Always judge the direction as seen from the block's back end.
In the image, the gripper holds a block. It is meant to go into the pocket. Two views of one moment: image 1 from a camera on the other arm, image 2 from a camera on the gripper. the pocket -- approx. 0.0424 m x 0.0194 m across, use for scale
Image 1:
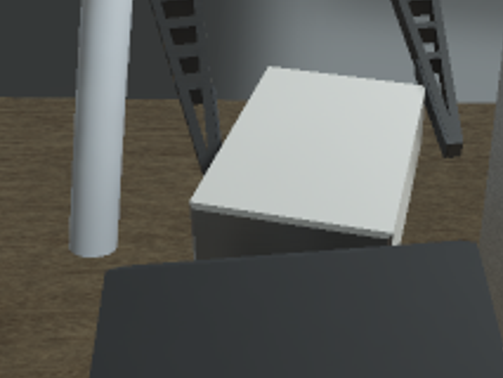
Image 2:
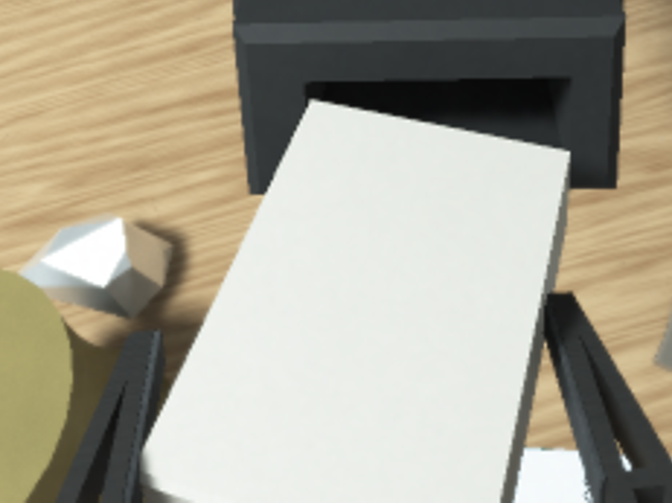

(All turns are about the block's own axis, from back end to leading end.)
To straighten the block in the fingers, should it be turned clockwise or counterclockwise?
clockwise
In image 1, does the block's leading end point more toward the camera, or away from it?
toward
